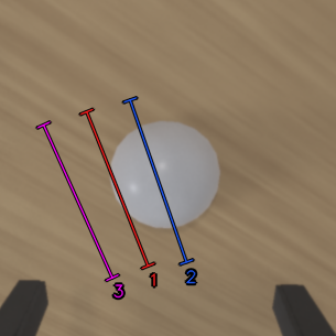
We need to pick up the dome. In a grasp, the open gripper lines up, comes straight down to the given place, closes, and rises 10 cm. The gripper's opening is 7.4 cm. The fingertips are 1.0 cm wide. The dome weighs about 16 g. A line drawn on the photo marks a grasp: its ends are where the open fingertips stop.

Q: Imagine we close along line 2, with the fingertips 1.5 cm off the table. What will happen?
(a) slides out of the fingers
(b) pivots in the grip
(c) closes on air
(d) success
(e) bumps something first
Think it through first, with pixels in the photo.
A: Open fingertips: [130, 100] and [186, 262]
Way in: clear.
The fingers overlap it by 0.8 cm from their tips.
They meet a corner or a slope.
That's too steep for friction to hold.
Answer: a
